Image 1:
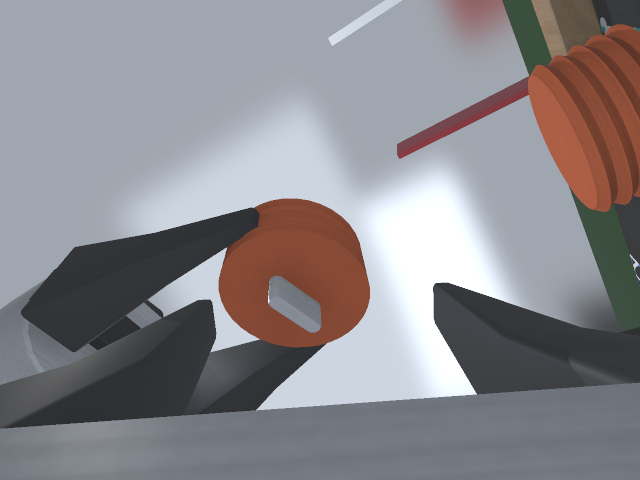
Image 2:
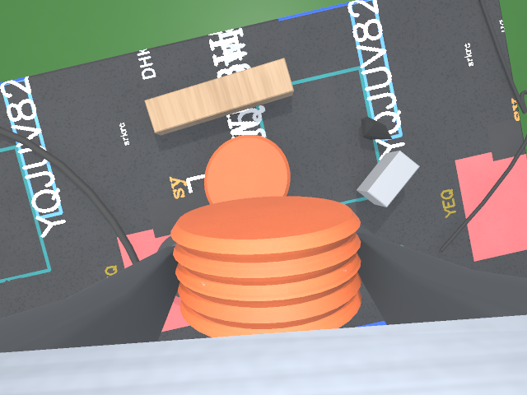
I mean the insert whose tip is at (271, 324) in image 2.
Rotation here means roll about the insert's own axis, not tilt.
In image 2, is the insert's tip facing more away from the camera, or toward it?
away
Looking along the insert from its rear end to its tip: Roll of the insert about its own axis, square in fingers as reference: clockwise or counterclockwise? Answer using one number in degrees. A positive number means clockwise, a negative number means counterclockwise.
14.4
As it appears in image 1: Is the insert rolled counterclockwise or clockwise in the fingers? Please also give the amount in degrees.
counterclockwise, 14.4°
